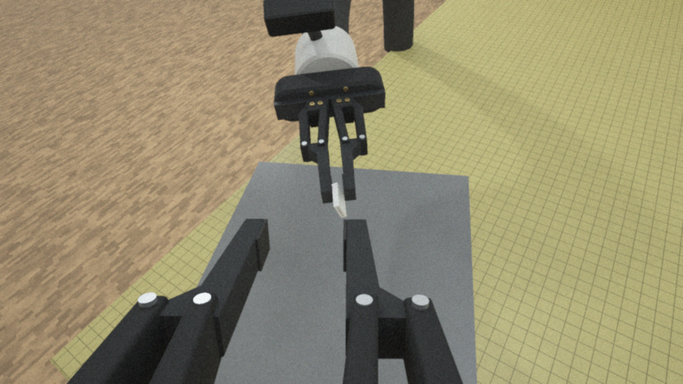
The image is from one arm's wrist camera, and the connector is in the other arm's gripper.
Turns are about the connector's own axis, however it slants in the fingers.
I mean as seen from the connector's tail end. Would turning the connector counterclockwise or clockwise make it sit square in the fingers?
counterclockwise
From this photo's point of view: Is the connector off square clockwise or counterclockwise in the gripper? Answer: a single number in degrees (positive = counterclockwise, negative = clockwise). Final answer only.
17
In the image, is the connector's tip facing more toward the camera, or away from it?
toward
